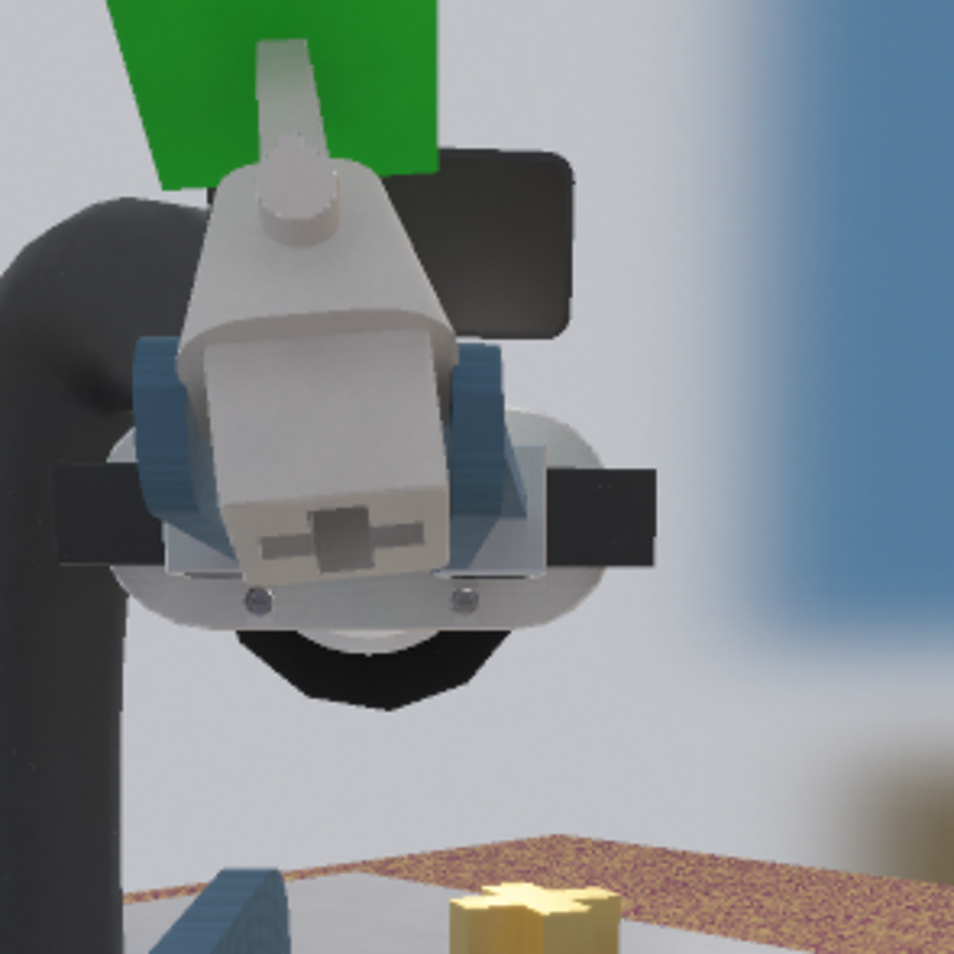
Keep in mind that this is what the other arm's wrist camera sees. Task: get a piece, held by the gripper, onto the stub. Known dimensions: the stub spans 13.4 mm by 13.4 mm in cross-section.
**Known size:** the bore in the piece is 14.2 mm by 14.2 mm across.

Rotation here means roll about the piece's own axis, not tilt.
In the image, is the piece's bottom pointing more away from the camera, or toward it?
toward
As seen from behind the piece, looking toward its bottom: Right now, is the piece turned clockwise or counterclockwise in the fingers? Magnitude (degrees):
clockwise, 1°
